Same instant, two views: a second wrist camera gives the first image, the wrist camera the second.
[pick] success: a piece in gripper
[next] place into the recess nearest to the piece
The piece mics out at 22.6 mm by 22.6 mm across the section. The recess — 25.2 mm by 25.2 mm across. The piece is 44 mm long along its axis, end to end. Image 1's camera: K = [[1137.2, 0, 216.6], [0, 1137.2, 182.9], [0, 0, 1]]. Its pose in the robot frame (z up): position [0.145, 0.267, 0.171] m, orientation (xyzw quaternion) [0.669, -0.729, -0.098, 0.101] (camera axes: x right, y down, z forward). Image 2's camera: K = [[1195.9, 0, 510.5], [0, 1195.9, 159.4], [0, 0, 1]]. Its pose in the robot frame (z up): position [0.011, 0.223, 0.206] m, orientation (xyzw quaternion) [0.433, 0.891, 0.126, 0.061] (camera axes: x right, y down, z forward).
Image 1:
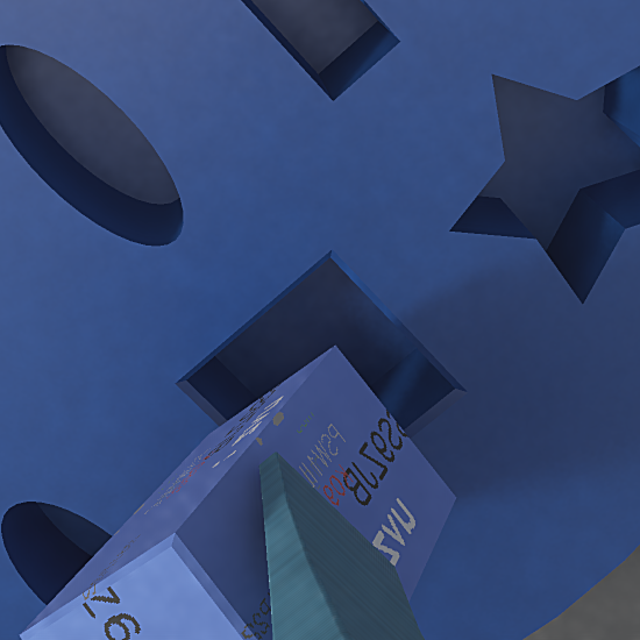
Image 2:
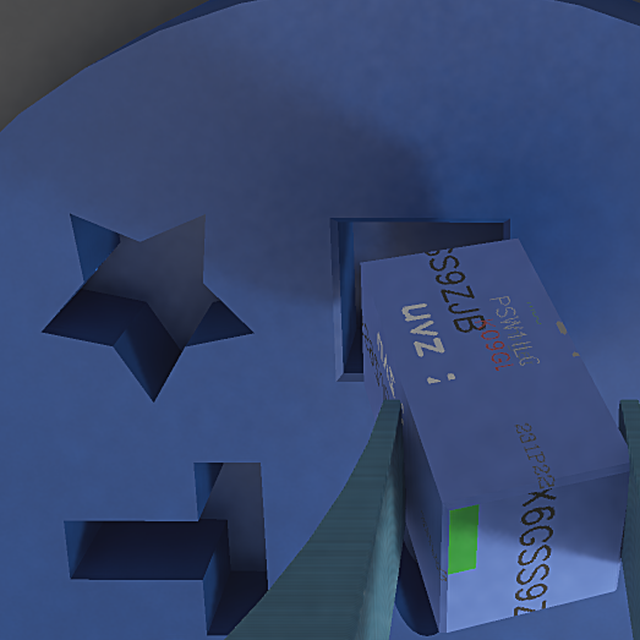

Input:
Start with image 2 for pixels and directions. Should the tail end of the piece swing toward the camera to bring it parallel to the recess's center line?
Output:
Yes
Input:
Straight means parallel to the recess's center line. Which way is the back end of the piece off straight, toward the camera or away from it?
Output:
Away from the camera, by 14.7°.
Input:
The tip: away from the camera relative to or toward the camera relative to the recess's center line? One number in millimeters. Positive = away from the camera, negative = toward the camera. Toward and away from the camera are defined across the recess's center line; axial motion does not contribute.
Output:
-4
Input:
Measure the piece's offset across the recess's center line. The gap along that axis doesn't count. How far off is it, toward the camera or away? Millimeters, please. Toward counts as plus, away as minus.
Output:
+4 mm
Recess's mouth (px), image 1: x=321, y=388
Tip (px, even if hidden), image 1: x=328, y=462
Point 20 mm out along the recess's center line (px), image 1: x=340, y=467
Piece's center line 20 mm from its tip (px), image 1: x=268, y=547
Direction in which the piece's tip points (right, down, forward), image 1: [0.41, -0.25, 0.88]
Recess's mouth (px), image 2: x=421, y=301
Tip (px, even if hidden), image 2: x=438, y=309
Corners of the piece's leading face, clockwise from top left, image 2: x=364, y=262, x=512, y=239, x=505, y=351, x=367, y=377
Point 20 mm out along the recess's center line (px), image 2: x=411, y=358
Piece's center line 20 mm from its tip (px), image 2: x=477, y=405
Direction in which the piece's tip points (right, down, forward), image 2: [-0.30, -0.53, 0.79]
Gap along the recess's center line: 11 mm
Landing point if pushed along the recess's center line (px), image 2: x=442, y=281
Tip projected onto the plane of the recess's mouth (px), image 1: x=319, y=420
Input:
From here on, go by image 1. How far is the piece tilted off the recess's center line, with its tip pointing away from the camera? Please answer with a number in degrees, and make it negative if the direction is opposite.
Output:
+6.4
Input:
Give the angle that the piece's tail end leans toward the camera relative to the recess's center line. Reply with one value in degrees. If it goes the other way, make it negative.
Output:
+6.4
